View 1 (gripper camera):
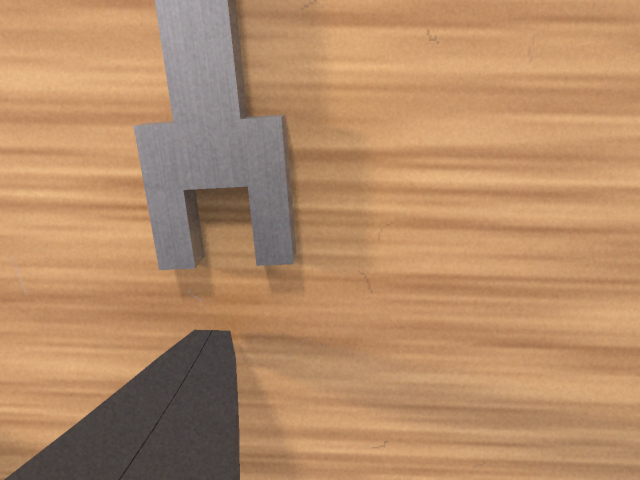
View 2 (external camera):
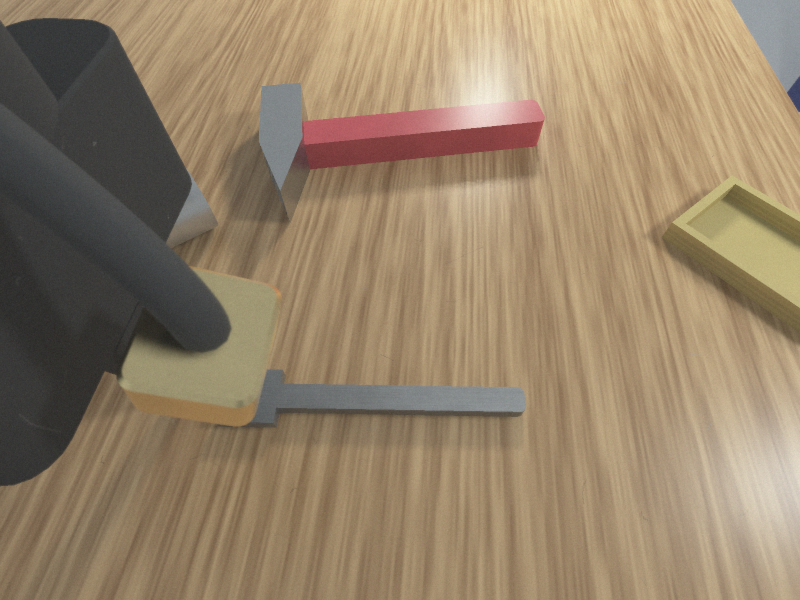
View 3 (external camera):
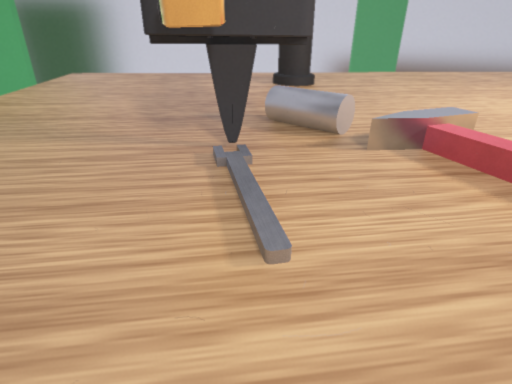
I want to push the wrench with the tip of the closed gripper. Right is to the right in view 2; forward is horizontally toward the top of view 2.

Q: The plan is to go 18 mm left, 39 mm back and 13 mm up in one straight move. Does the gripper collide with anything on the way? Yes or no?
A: No
